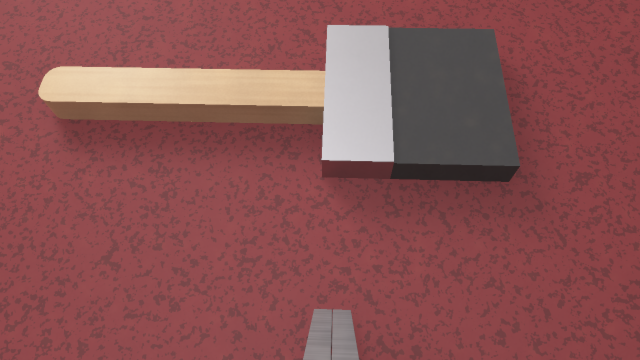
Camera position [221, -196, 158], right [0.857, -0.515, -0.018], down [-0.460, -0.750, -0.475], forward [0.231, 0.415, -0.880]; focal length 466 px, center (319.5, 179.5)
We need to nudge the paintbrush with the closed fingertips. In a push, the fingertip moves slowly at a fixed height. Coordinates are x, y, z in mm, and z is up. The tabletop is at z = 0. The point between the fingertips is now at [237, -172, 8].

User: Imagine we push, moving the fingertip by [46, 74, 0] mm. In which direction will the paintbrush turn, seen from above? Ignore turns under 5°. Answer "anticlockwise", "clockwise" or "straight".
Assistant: straight

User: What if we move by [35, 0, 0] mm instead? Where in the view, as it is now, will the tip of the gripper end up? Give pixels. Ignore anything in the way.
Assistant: [423, 270]

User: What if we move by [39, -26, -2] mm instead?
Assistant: [481, 335]
